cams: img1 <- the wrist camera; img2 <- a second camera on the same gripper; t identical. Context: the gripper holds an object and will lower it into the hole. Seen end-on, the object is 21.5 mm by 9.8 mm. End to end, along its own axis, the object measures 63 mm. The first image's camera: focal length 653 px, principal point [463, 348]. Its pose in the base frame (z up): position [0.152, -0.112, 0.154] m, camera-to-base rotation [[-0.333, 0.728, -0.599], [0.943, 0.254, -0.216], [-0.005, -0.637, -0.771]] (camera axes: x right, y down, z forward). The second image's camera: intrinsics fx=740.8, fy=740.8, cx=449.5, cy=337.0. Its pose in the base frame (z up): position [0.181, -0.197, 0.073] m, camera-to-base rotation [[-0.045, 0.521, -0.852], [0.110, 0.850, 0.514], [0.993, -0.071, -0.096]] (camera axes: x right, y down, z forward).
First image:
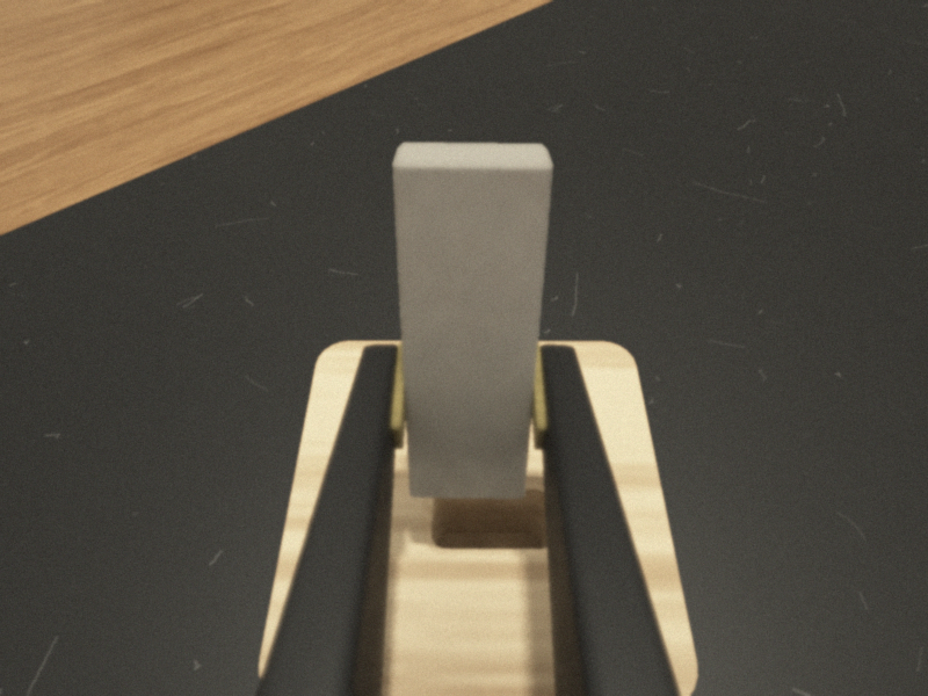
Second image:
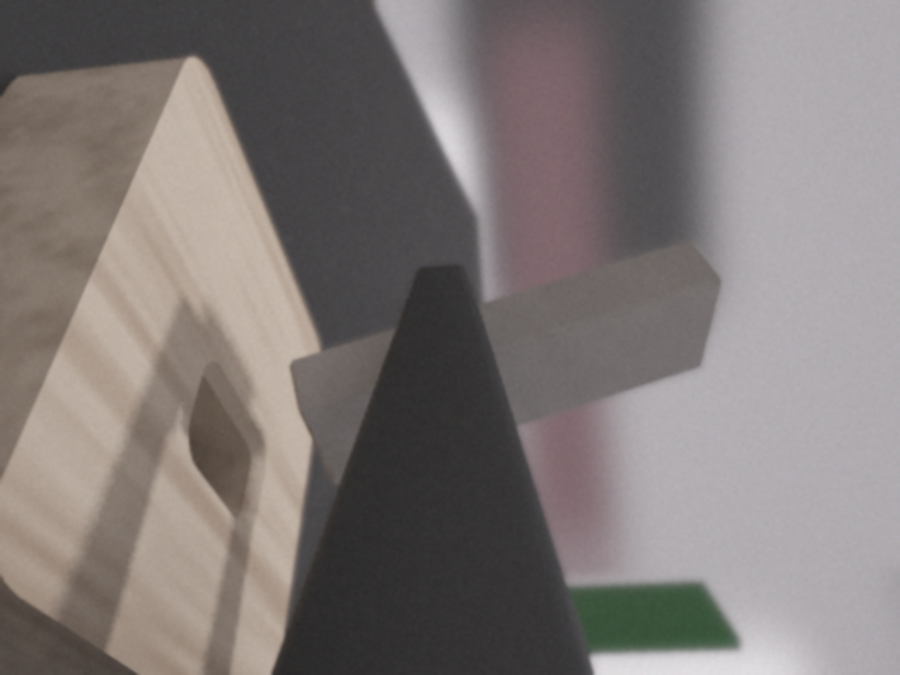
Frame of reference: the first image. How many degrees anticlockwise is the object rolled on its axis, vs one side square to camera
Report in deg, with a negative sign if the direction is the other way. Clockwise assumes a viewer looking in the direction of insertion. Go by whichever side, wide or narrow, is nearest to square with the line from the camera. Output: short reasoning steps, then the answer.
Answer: Across its tip, its midline runs from [414, 481] to [519, 482]
Square to the camera, that would run from [414, 480] to [519, 482]
So it's rolled about 1° anticlockwise
Answer: 1
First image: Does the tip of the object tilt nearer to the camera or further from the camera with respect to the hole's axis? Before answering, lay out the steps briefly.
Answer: Tip at [467, 481]
50 mm back along its center line: [471, 238]
If it were straight, that would be at [466, 300]
The difference has a component of 73.5 px further from the camera
At about 4.93 px/mm, that's 73.5 / 4.93 = 14.9 mm
Its back end leans asin(14.9 / 50) = 17° that way, so its tip points nearer to the camera
Answer: nearer
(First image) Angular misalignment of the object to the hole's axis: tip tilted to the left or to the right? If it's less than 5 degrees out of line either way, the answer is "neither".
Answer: neither
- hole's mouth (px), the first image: [492, 513]
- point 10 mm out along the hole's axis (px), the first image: [493, 491]
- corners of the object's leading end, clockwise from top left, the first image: [416, 465], [518, 467], [521, 498], [413, 497]
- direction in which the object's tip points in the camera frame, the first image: [-0.01, 0.84, 0.55]
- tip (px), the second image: [311, 426]
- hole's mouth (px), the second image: [232, 449]
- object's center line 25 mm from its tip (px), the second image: [470, 376]
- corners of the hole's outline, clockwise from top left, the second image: [211, 366], [264, 453], [250, 524], [190, 444]
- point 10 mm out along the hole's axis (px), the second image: [294, 445]
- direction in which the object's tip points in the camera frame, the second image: [-0.95, 0.29, -0.11]
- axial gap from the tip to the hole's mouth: 14.1 mm
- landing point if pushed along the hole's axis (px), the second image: [220, 432]
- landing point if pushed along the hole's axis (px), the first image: [467, 514]
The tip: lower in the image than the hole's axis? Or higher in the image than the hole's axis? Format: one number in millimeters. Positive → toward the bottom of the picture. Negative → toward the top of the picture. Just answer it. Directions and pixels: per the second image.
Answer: -2.7
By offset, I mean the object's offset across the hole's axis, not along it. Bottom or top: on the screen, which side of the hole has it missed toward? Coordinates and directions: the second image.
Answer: top
